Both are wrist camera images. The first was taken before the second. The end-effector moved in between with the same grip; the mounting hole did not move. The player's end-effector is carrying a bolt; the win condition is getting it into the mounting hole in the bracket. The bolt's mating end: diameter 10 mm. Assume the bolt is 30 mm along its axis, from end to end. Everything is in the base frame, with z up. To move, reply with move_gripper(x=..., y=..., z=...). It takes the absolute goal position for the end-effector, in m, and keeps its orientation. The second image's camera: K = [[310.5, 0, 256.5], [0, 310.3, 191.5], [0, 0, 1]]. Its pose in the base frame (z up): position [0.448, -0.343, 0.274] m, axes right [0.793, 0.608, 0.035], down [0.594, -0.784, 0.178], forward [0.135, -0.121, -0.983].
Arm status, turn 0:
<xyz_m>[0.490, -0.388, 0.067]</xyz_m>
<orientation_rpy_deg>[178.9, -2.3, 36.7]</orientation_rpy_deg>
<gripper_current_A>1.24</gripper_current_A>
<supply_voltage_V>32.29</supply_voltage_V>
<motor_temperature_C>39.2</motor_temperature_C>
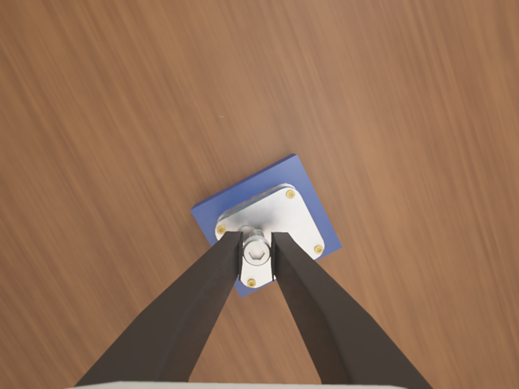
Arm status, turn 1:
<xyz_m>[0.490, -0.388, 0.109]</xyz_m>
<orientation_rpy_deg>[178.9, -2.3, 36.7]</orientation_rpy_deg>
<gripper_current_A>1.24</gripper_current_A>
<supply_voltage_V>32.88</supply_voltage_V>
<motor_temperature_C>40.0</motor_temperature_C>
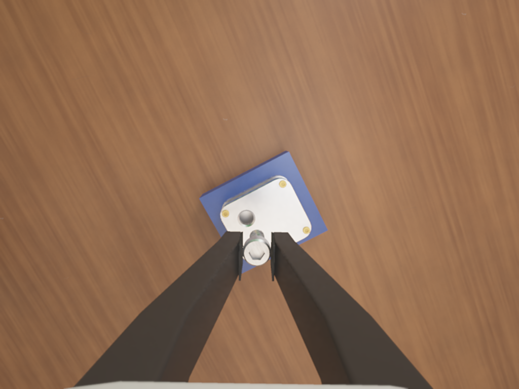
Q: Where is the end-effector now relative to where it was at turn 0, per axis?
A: [0.000, 0.000, 0.042]
